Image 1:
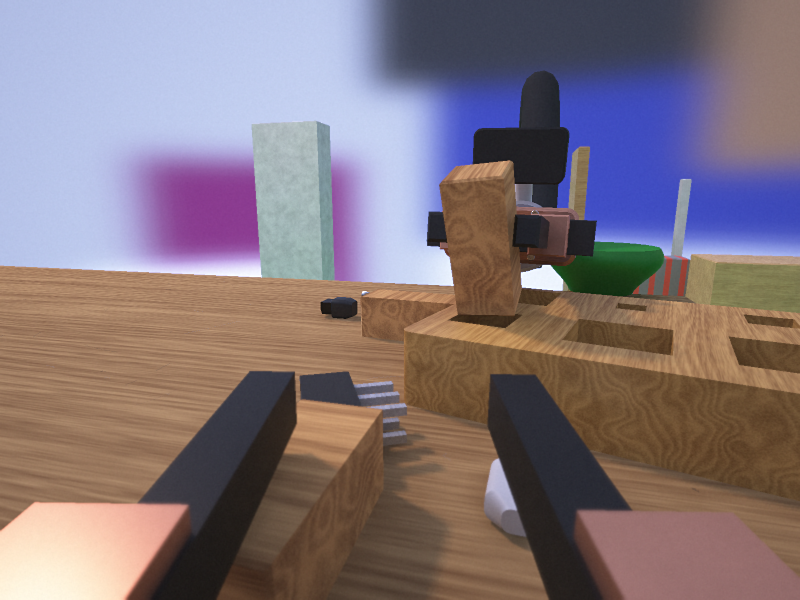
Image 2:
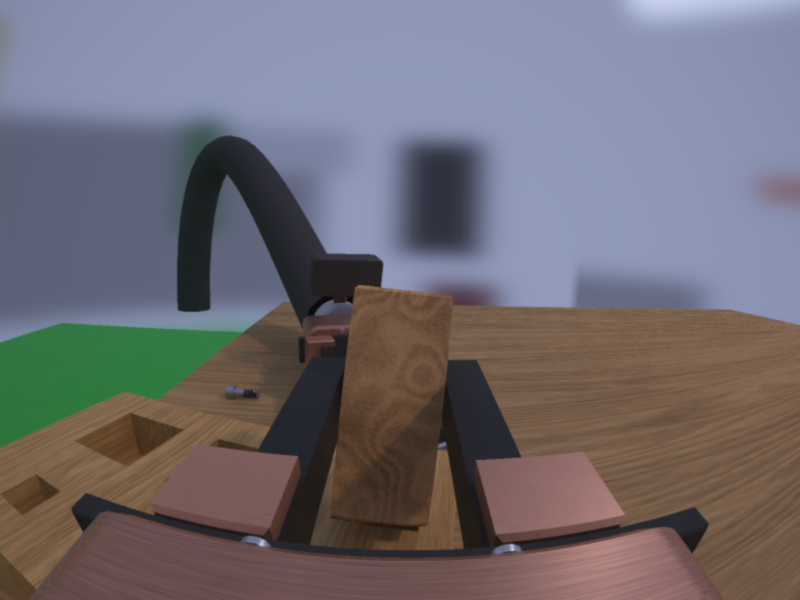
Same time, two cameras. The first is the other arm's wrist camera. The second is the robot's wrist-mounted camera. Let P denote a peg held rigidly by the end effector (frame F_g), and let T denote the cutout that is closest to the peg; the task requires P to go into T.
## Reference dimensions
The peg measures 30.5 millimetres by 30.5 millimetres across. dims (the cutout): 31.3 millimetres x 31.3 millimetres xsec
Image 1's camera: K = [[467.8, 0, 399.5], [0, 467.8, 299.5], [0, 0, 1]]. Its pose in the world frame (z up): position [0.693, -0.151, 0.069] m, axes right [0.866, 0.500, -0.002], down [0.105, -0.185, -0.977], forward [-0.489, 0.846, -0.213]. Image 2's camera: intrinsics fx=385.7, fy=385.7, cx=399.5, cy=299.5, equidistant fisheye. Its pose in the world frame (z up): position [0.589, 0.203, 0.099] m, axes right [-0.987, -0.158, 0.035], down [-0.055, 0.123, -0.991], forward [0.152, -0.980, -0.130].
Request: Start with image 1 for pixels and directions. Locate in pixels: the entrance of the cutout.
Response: (486, 317)

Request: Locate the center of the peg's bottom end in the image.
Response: (490, 302)

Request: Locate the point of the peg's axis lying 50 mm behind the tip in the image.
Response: (481, 217)

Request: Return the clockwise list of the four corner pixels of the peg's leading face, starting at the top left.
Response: (471, 291), (519, 291), (512, 316), (460, 315)

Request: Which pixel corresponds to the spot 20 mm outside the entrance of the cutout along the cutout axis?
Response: (487, 280)

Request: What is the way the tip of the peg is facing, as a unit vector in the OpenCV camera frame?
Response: [0.18, 0.88, 0.45]

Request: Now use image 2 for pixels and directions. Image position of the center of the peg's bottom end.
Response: (380, 507)

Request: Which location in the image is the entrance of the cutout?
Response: (382, 500)

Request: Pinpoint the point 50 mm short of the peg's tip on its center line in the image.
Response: (395, 367)

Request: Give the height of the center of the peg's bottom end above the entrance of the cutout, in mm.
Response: 5.6 mm

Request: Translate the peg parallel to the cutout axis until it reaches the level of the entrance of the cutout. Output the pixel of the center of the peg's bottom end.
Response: (379, 519)

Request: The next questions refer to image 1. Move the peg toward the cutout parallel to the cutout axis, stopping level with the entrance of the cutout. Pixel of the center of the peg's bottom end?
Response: (490, 312)

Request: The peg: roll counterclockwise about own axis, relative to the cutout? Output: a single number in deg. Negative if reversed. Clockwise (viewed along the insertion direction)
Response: 9

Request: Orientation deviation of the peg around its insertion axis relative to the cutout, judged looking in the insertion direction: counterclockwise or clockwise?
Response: counterclockwise

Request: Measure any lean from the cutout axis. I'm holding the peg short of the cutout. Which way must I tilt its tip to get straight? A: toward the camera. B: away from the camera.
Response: A

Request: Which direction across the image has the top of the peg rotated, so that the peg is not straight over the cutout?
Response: Left

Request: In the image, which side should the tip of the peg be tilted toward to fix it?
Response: Left

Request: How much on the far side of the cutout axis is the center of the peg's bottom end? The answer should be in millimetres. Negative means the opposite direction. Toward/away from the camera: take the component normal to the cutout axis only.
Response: 11.4

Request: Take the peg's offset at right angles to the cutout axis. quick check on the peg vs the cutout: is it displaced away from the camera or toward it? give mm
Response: away from the camera, 11.4 mm

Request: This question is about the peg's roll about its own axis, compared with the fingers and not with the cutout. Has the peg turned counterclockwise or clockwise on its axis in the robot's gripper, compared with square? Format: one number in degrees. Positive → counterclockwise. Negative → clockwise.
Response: 1

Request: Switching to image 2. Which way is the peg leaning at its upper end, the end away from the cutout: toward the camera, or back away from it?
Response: Back away from it

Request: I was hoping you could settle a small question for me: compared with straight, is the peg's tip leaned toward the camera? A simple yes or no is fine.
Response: Yes
